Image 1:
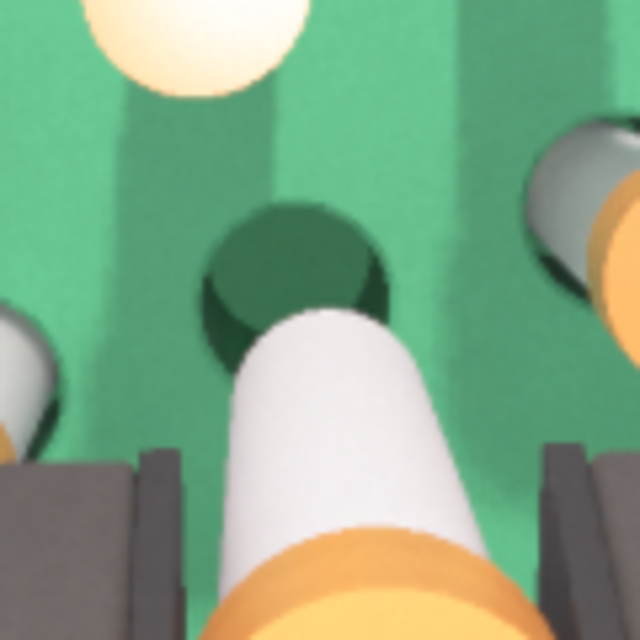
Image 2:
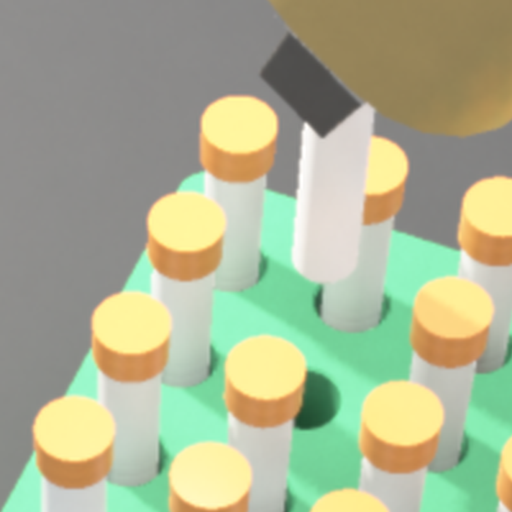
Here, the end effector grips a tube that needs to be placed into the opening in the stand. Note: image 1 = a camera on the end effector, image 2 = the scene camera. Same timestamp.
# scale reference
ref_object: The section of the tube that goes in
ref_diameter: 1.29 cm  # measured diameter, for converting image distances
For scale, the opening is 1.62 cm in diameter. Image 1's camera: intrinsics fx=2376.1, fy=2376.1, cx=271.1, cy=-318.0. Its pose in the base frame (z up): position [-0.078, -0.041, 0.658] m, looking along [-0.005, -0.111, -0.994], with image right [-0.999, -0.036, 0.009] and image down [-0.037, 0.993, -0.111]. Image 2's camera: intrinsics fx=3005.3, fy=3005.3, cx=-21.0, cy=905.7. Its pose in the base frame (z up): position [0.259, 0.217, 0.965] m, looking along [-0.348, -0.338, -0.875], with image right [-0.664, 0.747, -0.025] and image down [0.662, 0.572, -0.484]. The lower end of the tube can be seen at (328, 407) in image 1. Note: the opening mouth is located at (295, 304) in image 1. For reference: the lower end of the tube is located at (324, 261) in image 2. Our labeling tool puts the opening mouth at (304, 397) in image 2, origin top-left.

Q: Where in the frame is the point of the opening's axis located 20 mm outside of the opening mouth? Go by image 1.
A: (300, 343)

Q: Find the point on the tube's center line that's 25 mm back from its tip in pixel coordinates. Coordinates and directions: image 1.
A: (341, 490)

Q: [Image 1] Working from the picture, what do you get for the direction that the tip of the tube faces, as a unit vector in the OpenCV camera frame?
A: [0.00, 0.12, 0.99]

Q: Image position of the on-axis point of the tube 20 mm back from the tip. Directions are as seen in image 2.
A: (331, 193)

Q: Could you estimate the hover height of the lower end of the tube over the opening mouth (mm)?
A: 42.6

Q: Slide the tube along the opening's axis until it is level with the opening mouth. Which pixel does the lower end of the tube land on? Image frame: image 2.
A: (309, 394)

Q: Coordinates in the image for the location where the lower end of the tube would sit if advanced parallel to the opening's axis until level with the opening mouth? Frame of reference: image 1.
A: (312, 310)

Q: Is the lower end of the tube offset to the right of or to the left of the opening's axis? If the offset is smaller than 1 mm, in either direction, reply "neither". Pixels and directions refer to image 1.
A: right

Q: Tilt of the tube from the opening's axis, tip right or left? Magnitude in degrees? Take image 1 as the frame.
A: 0°
